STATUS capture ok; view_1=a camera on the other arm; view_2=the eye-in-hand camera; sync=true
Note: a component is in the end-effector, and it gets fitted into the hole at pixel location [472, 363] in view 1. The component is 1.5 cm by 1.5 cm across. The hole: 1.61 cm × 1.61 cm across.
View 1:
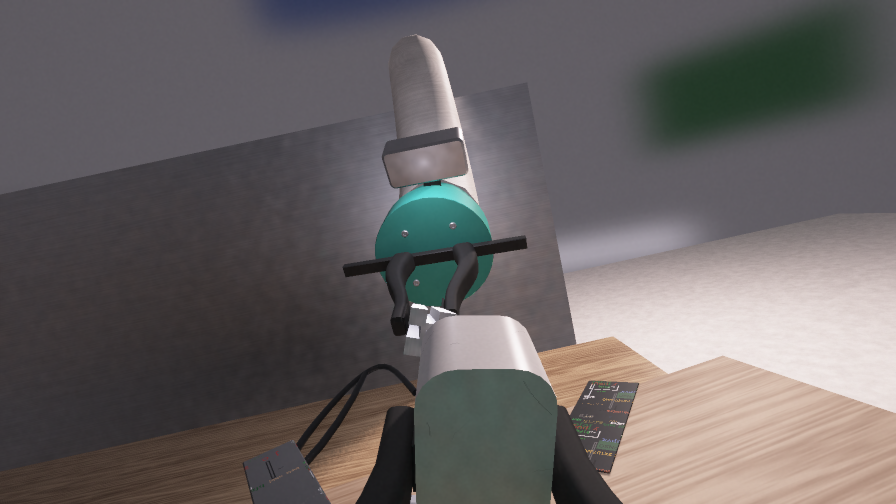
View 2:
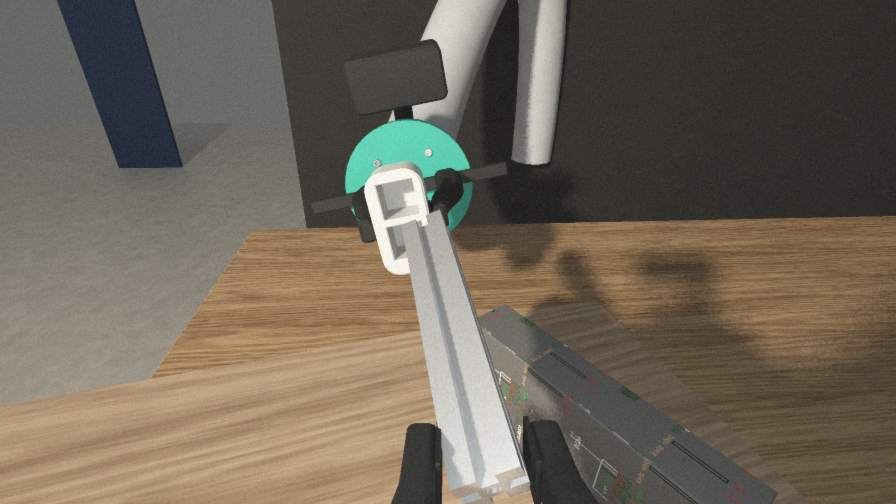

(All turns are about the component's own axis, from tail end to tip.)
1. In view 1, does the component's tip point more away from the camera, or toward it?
Toward
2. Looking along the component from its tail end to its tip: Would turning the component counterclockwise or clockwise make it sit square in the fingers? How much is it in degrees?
18° clockwise
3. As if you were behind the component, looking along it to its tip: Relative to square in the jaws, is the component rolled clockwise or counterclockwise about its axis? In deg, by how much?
18° counterclockwise
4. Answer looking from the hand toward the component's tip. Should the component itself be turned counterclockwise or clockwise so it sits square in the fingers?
Clockwise
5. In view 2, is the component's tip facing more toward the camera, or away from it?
Away
